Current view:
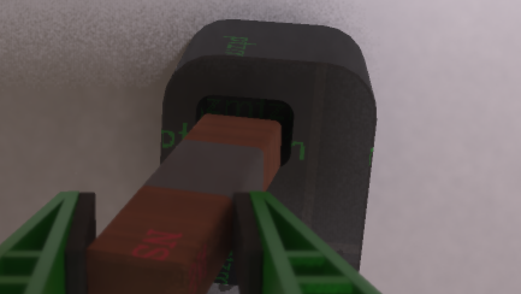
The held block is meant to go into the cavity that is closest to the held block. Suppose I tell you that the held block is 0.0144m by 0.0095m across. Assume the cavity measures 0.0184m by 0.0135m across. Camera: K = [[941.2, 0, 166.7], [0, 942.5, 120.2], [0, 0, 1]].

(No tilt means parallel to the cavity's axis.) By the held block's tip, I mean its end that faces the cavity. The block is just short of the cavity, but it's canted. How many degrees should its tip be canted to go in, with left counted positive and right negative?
+10°

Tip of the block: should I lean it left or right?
Left.

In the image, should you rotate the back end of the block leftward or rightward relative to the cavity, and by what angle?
Rightward, 10°

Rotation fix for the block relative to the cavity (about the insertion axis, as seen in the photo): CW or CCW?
CW

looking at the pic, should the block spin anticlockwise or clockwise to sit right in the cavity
clockwise

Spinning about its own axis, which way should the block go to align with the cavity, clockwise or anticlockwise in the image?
It should go clockwise.

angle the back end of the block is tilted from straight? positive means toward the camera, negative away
-5°

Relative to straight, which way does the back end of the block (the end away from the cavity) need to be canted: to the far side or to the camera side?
Camera side

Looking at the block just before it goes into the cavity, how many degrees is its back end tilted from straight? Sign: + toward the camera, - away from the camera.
-5°

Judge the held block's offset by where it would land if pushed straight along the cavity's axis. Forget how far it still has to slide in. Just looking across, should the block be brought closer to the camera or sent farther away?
farther away

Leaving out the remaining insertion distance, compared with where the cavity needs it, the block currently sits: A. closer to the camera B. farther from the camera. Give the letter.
A
